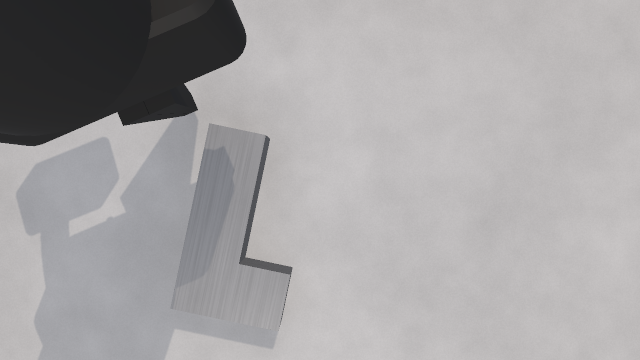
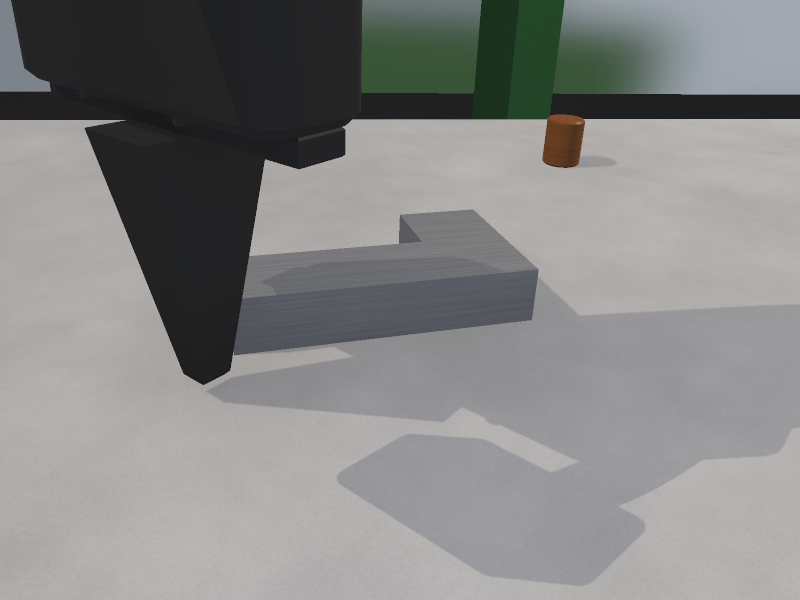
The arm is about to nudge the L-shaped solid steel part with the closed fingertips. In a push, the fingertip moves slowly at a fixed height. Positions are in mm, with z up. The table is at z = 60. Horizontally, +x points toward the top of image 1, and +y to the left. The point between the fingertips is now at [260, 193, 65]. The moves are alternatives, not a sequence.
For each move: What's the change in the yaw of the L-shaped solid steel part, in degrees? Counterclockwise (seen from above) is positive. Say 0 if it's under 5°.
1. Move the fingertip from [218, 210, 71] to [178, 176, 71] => 20
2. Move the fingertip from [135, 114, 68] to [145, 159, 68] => -17
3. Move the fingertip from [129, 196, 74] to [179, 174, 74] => 0
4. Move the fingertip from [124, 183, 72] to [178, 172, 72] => 0
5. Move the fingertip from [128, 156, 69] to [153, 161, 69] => 0
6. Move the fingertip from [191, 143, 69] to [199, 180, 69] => 31
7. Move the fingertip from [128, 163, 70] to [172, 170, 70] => 0
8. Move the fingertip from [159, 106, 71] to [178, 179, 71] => -29
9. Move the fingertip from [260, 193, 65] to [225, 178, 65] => -12
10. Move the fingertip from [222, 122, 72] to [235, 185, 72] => 33
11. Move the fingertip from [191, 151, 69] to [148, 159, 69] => -28
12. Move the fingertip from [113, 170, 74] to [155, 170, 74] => 0
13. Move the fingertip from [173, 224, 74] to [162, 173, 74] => 26
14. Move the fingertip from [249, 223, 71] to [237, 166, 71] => -17
